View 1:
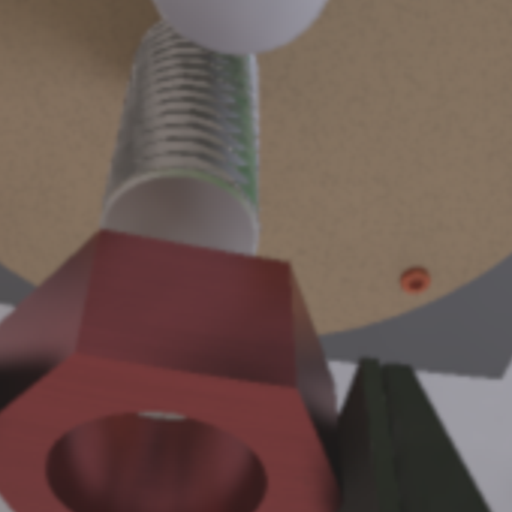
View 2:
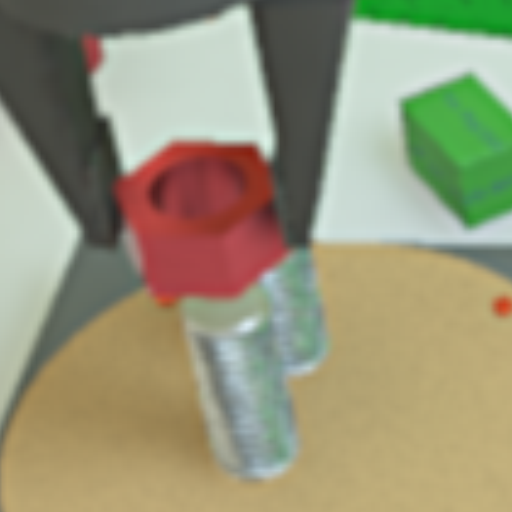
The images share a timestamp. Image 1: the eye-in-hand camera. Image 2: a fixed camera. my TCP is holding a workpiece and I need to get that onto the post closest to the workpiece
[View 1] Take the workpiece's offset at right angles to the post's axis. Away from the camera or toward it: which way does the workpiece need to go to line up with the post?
toward
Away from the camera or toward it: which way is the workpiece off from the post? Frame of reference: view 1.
away
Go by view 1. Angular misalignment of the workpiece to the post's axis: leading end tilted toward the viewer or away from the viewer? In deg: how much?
0°
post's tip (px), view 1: (178, 237)
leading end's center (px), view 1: (167, 356)
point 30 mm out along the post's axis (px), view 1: (159, 431)
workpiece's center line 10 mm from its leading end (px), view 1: (160, 427)
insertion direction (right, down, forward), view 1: [0.04, -0.44, 0.89]
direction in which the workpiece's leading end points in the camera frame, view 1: [0.04, -0.44, 0.89]
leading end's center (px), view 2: (210, 250)
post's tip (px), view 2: (225, 303)
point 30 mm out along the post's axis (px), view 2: (201, 195)
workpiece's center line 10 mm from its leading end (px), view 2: (202, 213)
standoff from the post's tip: 17.3 mm
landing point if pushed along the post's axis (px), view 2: (224, 311)
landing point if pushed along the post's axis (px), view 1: (177, 254)
